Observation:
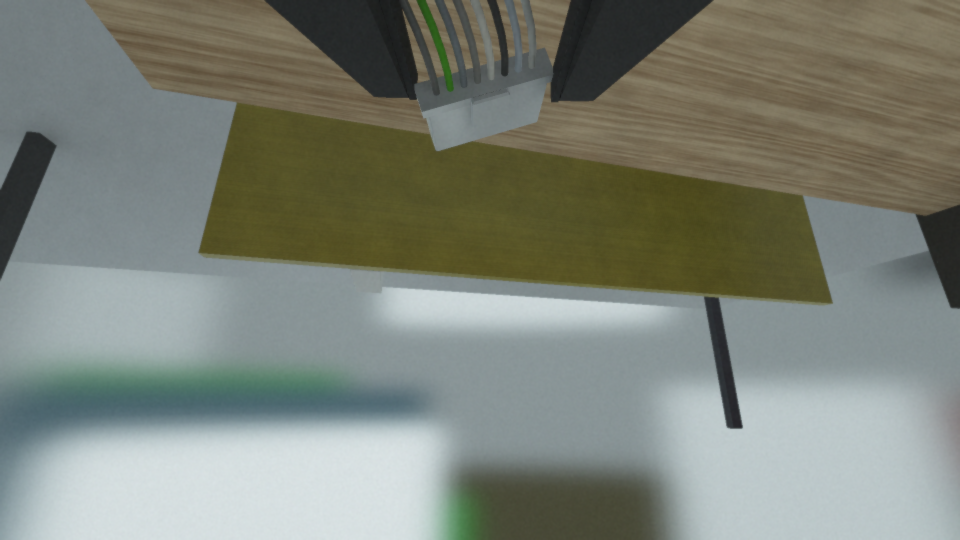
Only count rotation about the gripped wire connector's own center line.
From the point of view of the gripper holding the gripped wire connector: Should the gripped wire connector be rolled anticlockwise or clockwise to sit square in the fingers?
clockwise
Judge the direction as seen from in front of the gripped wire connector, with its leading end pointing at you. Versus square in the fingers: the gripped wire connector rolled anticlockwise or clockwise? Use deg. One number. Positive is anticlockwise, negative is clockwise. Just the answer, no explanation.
-18.6
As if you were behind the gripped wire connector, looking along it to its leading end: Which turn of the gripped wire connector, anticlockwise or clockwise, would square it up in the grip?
clockwise
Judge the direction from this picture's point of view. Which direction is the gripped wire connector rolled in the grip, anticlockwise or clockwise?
anticlockwise
